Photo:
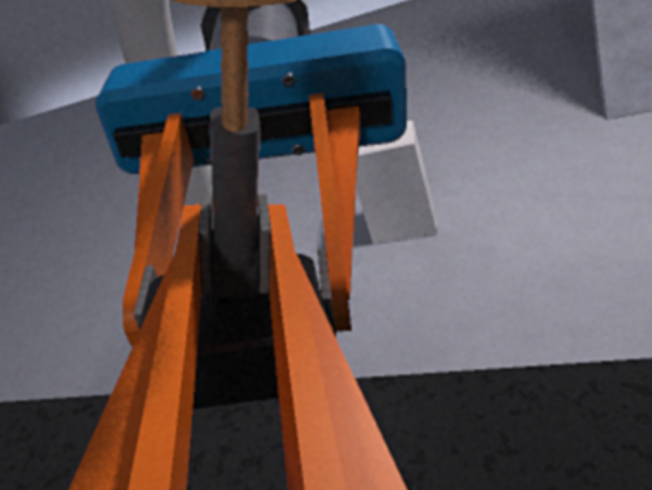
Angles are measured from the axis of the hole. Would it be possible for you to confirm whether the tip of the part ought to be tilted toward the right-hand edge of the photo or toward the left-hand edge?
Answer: It ought to be tilted toward the right-hand edge.
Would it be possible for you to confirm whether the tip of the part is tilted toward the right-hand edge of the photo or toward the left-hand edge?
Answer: It is tilted toward the left-hand edge.
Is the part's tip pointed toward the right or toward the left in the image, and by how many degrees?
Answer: Toward the left, 11°
